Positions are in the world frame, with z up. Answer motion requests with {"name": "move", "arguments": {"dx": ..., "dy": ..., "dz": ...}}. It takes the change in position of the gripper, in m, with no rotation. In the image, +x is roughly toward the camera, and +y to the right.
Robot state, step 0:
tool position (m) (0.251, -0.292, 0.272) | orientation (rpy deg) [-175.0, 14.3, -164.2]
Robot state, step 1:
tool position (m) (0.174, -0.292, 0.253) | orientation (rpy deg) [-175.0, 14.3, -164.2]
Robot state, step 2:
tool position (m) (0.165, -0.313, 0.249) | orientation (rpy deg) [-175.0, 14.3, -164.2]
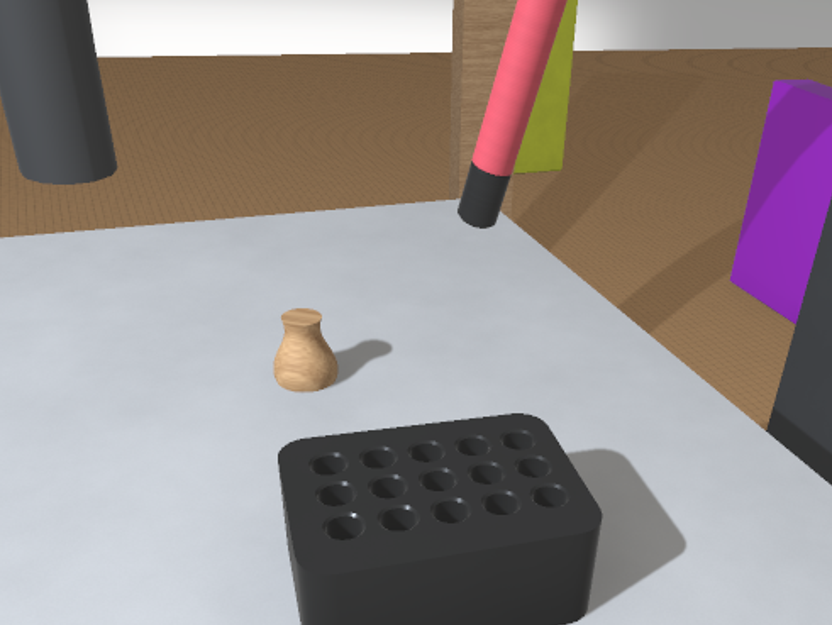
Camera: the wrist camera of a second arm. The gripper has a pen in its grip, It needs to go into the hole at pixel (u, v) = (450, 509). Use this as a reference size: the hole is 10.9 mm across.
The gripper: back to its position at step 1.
{"name": "move", "arguments": {"dx": 0.009, "dy": 0.021, "dz": 0.004}}

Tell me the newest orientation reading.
[-175.0, 14.3, -164.2]
